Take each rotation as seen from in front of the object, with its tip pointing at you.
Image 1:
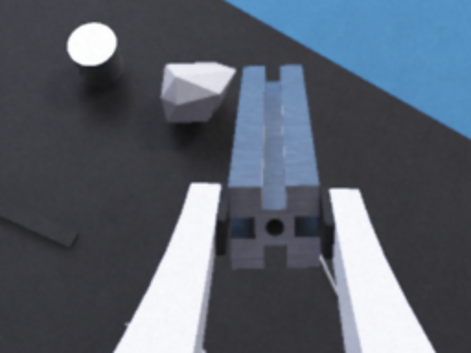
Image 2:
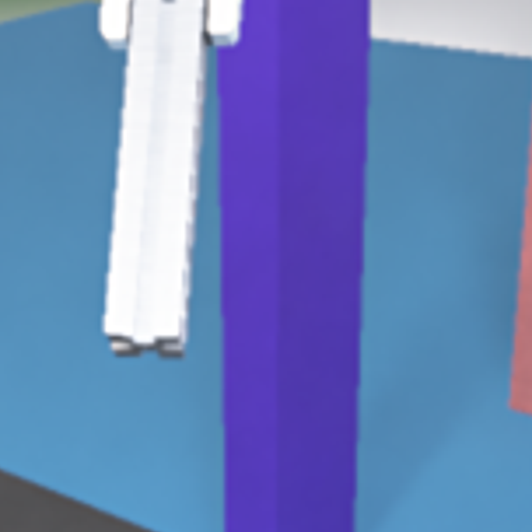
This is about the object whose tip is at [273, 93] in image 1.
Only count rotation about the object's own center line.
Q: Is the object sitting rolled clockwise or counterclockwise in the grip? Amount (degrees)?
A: 4° clockwise
